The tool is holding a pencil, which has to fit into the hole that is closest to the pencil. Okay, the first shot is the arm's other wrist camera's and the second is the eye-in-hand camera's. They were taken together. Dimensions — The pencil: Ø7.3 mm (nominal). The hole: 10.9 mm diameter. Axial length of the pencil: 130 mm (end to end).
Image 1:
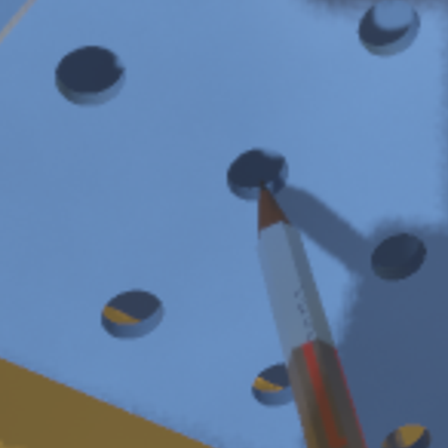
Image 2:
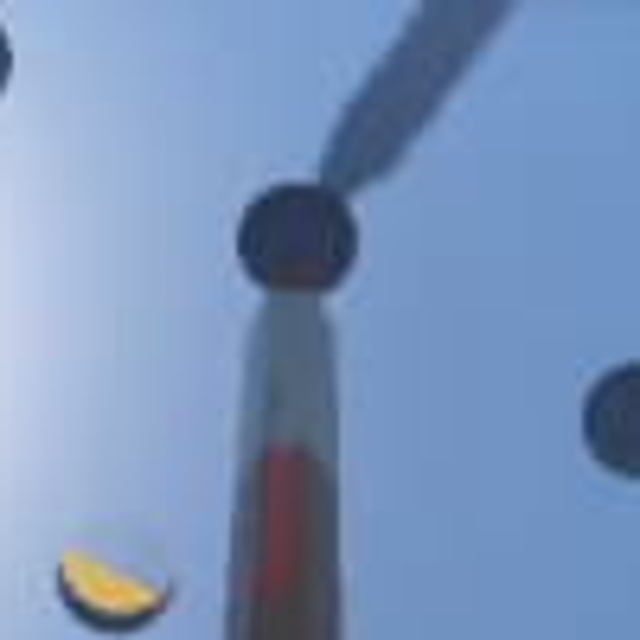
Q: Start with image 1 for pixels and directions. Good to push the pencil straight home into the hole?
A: Yes. It's lined up and straight, so slide it straight in.
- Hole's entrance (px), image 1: (258, 174)
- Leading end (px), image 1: (261, 181)
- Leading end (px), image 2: (293, 250)
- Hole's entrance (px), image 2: (297, 241)
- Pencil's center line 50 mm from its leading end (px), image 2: (285, 540)
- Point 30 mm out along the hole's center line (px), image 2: (291, 390)
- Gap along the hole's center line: 2.4 mm
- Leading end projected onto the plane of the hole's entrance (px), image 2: (294, 240)
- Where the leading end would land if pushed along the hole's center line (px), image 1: (258, 173)
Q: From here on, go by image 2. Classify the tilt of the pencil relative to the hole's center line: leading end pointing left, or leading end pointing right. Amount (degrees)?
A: 0°
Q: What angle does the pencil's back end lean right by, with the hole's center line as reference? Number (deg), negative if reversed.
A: 0
